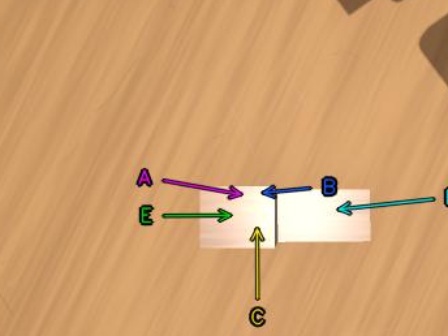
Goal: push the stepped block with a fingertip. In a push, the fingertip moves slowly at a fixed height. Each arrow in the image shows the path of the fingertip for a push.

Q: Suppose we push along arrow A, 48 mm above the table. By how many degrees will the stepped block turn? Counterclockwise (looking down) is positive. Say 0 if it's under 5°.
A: -11
